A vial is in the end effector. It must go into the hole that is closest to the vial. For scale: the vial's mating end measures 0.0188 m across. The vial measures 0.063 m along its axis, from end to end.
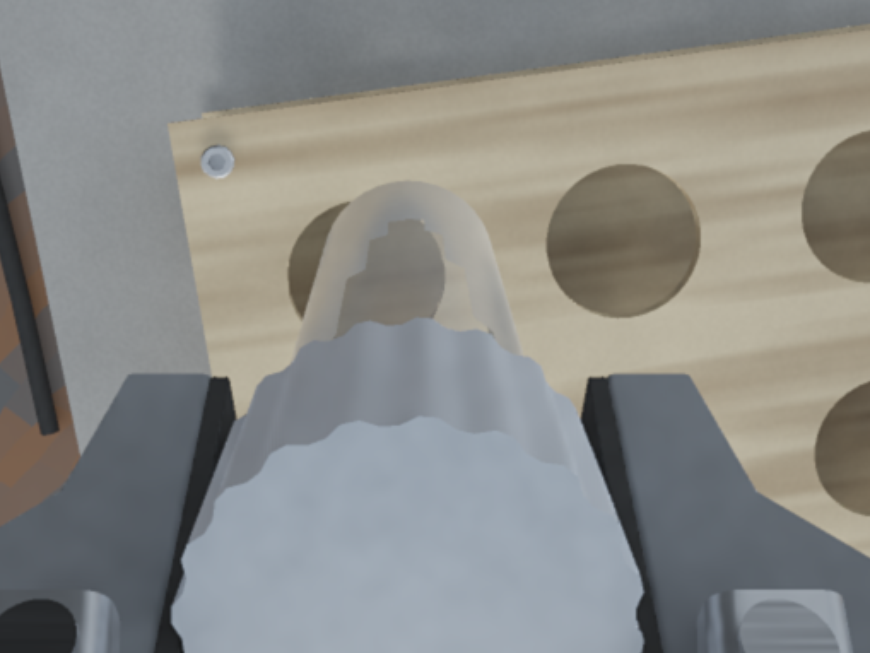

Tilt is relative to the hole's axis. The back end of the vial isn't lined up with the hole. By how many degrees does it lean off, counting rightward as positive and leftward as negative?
-3.1°

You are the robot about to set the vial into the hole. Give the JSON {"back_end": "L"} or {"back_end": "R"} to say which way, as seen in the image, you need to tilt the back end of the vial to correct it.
{"back_end": "R"}

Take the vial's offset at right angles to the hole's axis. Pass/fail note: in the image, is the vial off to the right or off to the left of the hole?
Off to the right

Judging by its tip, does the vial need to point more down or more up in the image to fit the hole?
down

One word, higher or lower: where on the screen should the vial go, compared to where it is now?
lower
